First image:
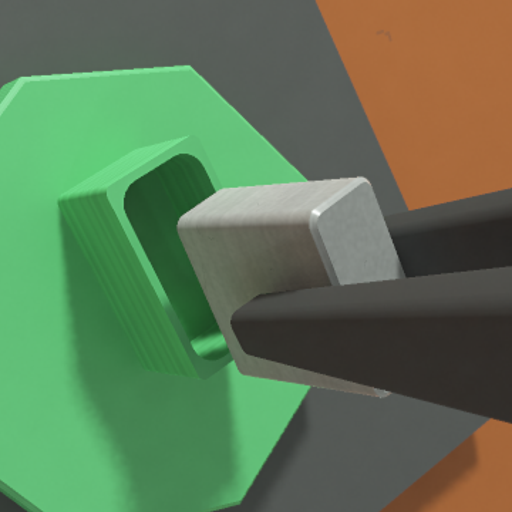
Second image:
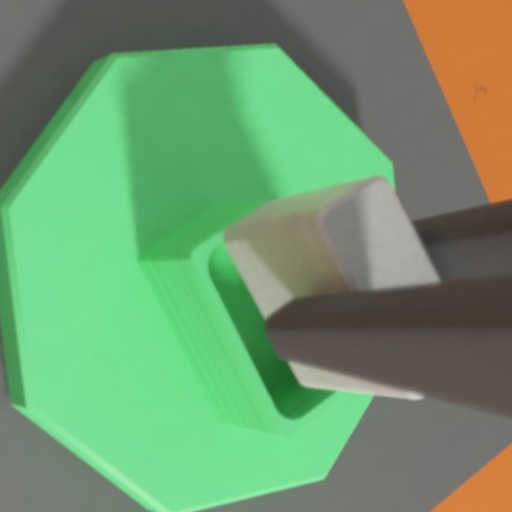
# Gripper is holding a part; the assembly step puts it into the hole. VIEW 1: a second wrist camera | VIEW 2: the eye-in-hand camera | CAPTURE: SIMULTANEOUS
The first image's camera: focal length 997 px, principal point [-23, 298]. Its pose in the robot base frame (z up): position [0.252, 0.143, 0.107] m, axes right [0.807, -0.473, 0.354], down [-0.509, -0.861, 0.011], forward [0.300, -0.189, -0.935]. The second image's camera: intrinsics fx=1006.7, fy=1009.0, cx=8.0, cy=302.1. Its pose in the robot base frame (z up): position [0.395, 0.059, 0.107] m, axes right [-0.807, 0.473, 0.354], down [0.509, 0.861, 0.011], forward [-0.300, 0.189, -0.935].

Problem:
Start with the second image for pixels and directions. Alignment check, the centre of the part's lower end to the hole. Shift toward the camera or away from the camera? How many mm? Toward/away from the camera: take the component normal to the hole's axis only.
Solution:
Away, 2 mm
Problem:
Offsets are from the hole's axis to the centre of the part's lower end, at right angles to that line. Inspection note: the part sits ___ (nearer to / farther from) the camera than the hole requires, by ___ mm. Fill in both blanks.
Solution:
Nearer to, 2 mm
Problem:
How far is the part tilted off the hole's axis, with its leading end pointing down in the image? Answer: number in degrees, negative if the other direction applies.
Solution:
+2
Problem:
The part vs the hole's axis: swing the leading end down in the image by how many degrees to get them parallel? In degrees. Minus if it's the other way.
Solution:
-2
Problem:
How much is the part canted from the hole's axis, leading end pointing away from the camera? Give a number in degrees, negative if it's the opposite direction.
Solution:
+6
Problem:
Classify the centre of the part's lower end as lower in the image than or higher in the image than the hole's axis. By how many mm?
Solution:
Higher, 4 mm
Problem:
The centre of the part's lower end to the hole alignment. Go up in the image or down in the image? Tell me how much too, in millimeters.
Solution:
Down, 4 mm
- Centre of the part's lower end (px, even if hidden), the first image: [232, 283]
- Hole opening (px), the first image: [198, 257]
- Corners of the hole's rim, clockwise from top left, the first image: [114, 193], [193, 144], [277, 318], [204, 370]
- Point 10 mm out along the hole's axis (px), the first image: [241, 255]
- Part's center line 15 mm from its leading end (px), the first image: [316, 286]
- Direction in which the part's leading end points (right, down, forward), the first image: [-0.46, -0.04, 0.89]
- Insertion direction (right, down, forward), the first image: [-0.35, -0.01, 0.94]
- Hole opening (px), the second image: [280, 318]
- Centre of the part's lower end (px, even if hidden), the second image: [290, 293]
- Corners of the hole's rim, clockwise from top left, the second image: [199, 256], [275, 206], [356, 376], [286, 429]
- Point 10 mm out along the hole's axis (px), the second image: [326, 320]
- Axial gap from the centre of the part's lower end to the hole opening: 5 mm
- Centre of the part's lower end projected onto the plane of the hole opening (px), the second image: [268, 293]
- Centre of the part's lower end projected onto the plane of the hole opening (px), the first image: [211, 283]
